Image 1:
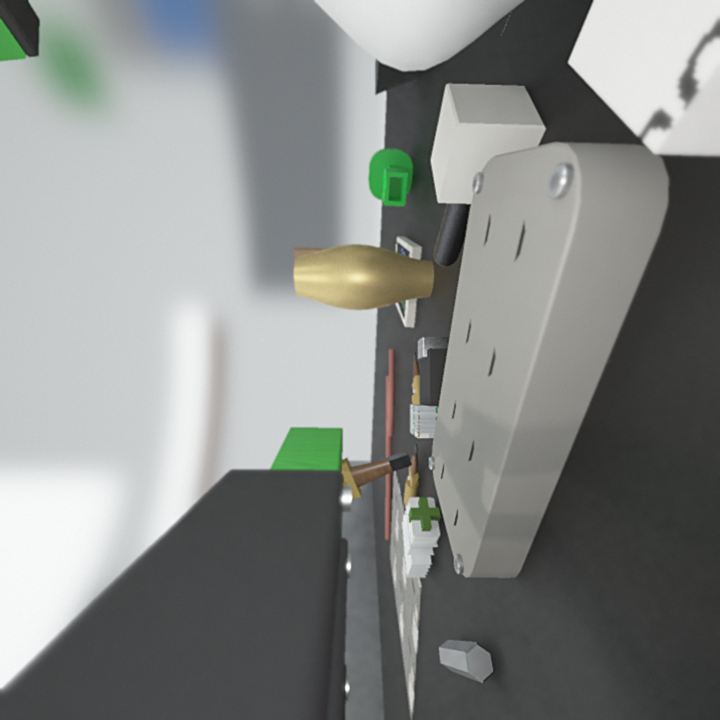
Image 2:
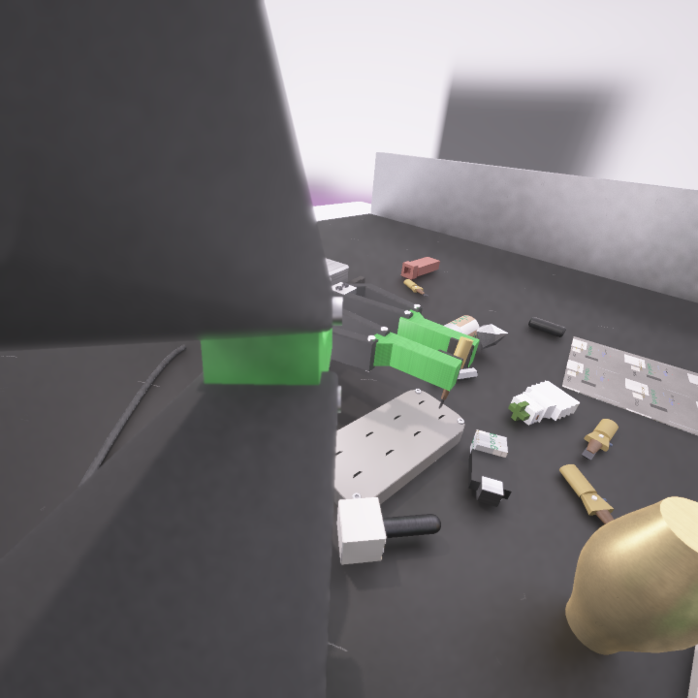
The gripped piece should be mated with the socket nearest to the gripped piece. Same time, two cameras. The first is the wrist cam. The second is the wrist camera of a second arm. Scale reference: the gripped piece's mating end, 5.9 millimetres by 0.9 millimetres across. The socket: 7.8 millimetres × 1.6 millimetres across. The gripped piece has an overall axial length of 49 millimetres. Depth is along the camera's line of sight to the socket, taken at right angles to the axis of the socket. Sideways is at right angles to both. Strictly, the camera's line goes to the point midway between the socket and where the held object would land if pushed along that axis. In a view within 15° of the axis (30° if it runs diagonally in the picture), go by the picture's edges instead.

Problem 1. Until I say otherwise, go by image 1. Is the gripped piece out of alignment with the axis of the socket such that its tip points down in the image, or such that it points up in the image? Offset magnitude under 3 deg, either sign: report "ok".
Up
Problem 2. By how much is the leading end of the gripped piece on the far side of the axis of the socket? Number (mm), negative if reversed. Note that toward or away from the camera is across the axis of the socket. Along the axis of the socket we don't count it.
-4
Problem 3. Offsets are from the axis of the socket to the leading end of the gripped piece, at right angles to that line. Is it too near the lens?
Yes
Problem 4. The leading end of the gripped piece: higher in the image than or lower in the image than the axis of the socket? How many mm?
Higher, 4 mm
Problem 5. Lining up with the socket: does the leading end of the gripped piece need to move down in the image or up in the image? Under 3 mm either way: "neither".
Down
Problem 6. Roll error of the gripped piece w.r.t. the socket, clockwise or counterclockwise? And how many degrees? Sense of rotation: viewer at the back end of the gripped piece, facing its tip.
Counterclockwise, 14 deg
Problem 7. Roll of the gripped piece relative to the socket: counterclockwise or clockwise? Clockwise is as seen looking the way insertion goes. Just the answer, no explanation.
Counterclockwise
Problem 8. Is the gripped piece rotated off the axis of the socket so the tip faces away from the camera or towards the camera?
Towards
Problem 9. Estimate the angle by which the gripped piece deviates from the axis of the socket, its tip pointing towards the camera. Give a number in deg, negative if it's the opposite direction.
12
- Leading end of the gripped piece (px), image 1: (410, 458)
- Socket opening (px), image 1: (442, 472)
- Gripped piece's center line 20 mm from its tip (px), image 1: (354, 477)
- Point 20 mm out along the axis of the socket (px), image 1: (384, 471)
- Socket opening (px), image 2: (441, 416)
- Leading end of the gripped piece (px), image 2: (439, 407)
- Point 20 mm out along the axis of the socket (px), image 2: (447, 394)
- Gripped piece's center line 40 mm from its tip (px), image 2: (461, 352)
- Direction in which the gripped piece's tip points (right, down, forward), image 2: [-0.28, 0.93, 0.26]
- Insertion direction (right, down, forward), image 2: [-0.06, 0.83, 0.55]
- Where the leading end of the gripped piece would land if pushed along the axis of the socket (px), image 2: (436, 420)
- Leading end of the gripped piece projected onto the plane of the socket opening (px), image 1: (444, 459)
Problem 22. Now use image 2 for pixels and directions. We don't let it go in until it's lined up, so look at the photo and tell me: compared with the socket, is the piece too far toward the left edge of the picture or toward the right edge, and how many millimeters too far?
Toward the left edge, 3 mm
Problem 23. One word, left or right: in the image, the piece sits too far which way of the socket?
left
